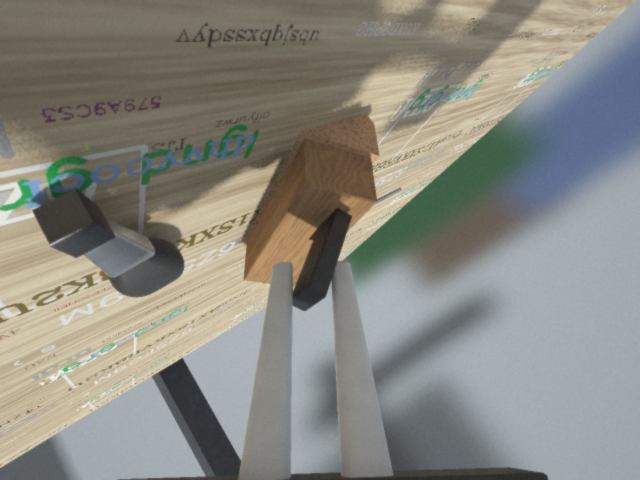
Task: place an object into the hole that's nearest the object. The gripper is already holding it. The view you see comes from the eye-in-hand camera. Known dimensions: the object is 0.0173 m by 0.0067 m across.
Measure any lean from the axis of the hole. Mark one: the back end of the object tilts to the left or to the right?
left

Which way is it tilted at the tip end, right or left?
right

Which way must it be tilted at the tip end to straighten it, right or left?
left

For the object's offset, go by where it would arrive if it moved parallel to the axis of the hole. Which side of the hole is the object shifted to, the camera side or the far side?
The camera side, 7.7 mm.

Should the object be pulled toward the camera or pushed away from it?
pushed

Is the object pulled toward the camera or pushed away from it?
pulled

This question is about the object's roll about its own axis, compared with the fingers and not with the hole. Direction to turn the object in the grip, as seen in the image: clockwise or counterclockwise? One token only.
counterclockwise

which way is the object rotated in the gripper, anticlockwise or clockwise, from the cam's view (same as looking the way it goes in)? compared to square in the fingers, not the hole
clockwise

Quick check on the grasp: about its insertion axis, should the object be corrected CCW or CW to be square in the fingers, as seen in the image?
CCW

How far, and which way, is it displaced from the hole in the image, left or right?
3.9 mm right

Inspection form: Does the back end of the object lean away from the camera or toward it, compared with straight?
The back end leans 9° toward the camera.
